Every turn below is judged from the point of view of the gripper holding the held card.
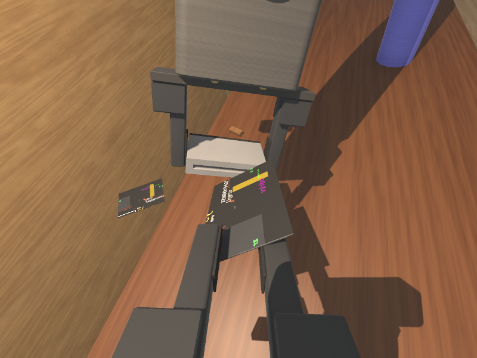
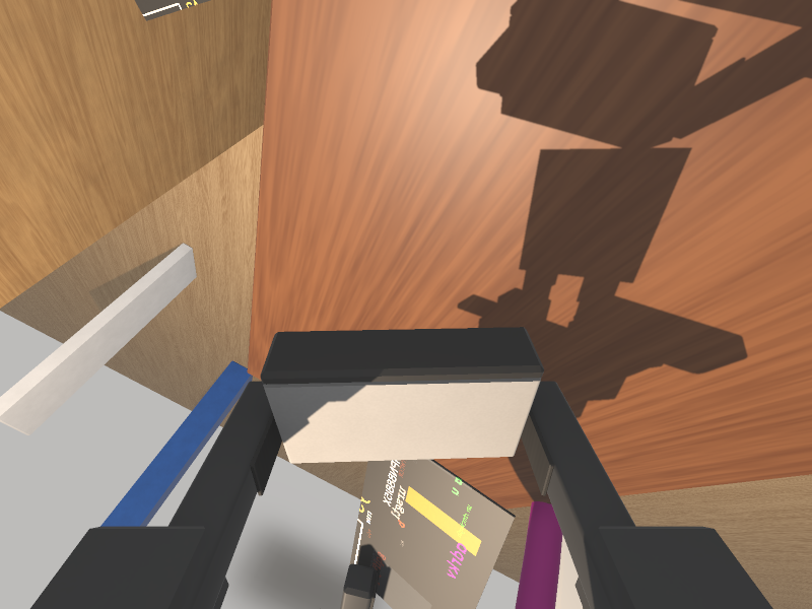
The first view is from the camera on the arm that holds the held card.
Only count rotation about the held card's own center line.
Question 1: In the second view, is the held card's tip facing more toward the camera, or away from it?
toward
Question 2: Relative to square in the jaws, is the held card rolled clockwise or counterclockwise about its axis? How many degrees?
counterclockwise, 29.3°
